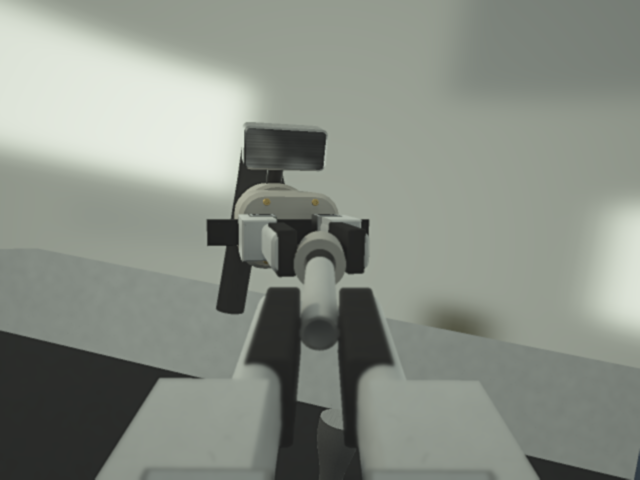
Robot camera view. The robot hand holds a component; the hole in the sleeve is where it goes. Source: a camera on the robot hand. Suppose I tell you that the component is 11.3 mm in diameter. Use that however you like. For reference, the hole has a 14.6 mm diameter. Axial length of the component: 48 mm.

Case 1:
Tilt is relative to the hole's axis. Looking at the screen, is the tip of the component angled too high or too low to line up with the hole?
Too high

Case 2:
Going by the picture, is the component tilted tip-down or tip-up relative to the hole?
tip-up

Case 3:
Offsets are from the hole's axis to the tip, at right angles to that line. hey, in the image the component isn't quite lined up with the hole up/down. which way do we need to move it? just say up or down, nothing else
down

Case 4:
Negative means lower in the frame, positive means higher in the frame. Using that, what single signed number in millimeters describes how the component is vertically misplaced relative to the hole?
+2.1 mm
